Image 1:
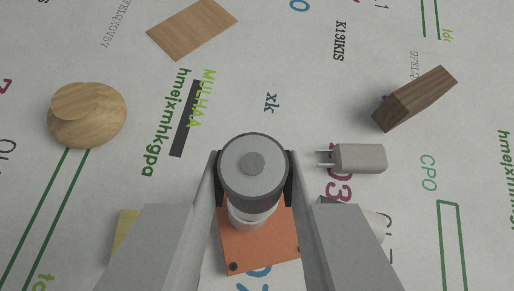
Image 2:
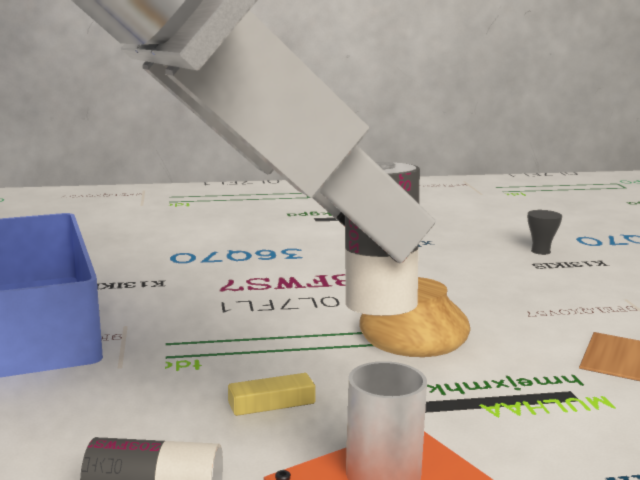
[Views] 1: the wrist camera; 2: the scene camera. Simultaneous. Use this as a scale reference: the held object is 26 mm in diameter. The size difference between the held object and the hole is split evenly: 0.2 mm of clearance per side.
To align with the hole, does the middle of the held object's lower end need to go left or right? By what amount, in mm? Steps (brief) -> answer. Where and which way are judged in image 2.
Tip at (381, 304), hole at (387, 378)
Gap along the axis ≈ 31.0 mm
Pushed straight in, it lands at (378, 381)
Its miss has a component of 9.5 px left
Scale that way ≈ 2.68 px/mm
Offset = 9.5 / 2.68 = 3.5 mm
Answer: 3.5 mm right
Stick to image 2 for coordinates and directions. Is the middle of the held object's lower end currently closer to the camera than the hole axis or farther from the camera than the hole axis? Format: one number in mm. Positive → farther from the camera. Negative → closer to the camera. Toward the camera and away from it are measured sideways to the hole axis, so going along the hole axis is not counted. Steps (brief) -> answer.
Image 2: tip at (381, 304), hole at (387, 378)
Image 1: tip at (254, 195), hole at (250, 200)
Let g be the gap along the axis, d the offset away from image 2's camera, and s the offset to the right in image 2
s ≈ -3.5 mm
In image 2 it looks 26.5 mm out along the axis: 0.89 g + 0.46 d = 26.5
In image 1 it looks 1.3 mm across the axis (right is positive): -0.98 d + 0.2 s = 1.3
Solving: g = 30.8 mm, d = -2.0 mm
Answer: -2.0
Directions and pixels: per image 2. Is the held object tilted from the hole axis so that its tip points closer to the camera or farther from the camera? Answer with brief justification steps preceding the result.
Tip at (381, 304)
50 mm back along its center line: (382, 167)
If it were straight, that would be at (386, 169)
The difference has a component of 2.2 px farther from the camera
At about 0.66 px/mm, that's 2.2 / 0.66 = 3.3 mm
Its rear end leans asin(3.3 / 50) = 4° that way, so its tip points closer to the camera
Answer: closer
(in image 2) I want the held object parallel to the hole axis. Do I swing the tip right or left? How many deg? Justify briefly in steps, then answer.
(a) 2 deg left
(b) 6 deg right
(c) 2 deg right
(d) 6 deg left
Tip at (381, 304)
50 mm back along its center line: (382, 167)
If it were straight, that would be at (386, 169)
The difference has a component of 4.9 px left
At about 2.91 px/mm, that's 4.9 / 2.91 = 1.7 mm
Its rear end leans asin(1.7 / 50) = 2° that way, so its tip points right
Answer: a
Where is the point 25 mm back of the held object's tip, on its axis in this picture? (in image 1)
(253, 182)
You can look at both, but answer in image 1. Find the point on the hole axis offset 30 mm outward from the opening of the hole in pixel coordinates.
(253, 188)
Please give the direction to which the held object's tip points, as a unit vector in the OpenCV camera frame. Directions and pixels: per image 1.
[0.00, 0.40, 0.92]
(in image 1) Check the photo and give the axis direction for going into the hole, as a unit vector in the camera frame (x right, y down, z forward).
[-0.08, 0.40, 0.92]
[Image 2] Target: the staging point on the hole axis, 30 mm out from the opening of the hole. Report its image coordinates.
(391, 305)
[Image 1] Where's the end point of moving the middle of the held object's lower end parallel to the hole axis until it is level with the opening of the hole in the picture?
(251, 206)
